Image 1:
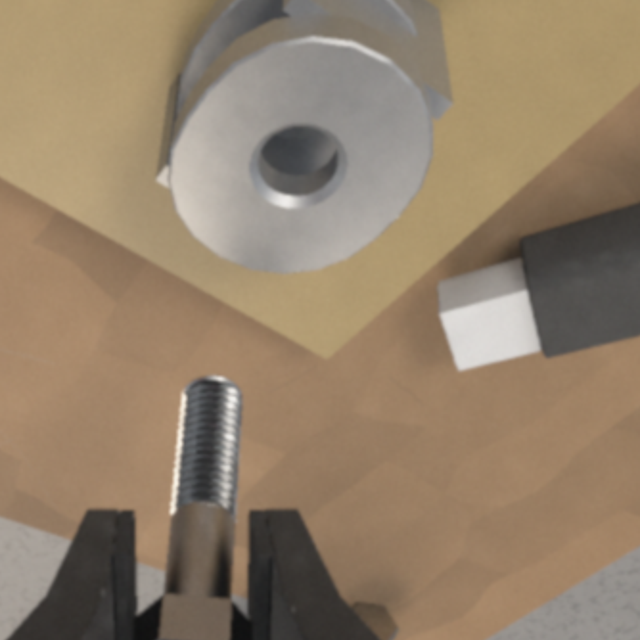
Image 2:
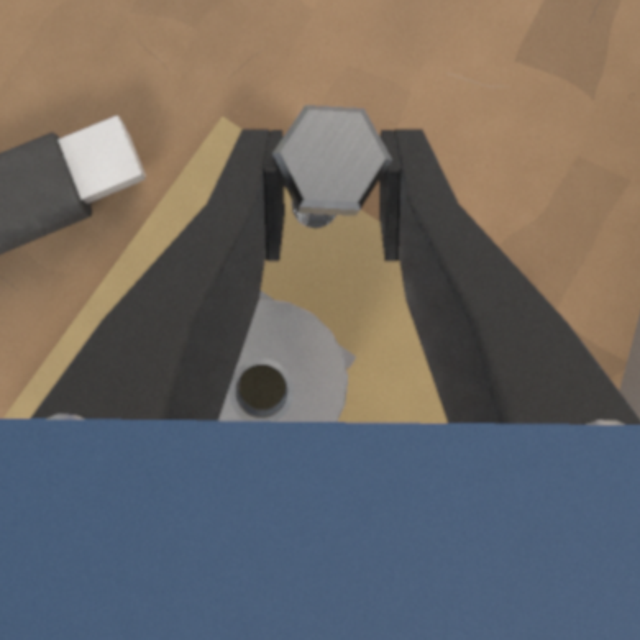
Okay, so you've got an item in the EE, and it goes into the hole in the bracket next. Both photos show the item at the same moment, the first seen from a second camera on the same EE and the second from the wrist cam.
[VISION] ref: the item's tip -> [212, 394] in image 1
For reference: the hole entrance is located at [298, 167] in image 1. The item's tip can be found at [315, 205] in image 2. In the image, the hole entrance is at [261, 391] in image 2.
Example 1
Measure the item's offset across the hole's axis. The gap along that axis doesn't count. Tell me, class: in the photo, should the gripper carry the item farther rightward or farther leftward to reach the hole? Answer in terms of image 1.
It should carry it farther rightward.

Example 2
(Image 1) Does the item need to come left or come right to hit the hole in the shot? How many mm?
Right, 11.0 mm

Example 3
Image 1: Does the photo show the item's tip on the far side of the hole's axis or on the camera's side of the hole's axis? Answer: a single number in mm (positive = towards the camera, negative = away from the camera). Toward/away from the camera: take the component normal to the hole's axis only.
-37.6

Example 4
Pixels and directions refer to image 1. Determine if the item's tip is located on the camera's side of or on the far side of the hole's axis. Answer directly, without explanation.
far side

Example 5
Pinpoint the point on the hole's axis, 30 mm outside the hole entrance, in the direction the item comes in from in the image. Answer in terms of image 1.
[296, 318]

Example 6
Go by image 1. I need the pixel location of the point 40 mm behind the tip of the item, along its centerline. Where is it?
[196, 602]

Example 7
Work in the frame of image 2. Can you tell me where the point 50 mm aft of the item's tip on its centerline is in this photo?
[332, 157]

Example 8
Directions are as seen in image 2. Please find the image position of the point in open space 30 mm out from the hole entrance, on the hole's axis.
[259, 403]

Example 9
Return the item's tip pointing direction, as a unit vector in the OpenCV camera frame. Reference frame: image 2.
[-0.03, 0.21, 0.98]

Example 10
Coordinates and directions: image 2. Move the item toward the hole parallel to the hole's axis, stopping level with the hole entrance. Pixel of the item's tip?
[313, 210]

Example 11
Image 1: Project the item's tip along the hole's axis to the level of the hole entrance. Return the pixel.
[215, 361]

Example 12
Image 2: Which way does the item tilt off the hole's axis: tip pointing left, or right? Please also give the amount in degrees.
0°
